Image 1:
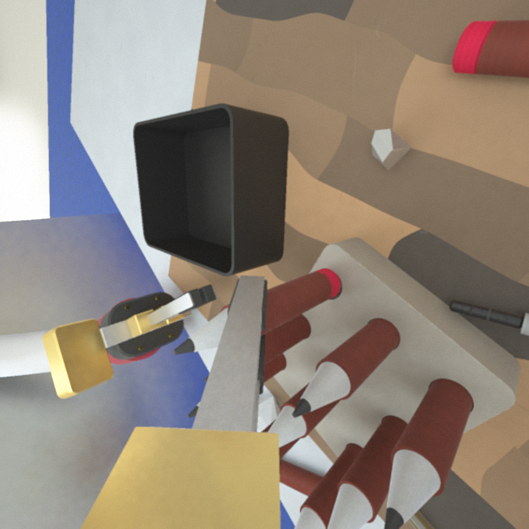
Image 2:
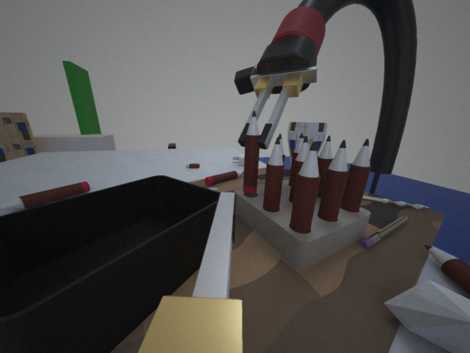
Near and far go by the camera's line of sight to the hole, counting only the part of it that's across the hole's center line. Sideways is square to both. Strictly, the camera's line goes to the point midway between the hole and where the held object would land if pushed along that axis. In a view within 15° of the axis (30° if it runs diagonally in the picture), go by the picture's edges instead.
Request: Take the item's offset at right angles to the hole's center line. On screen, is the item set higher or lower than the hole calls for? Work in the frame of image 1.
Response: higher
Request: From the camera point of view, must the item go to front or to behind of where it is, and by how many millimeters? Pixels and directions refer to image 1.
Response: To behind, 3 mm
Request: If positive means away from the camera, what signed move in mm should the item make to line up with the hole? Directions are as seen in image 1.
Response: +3 mm
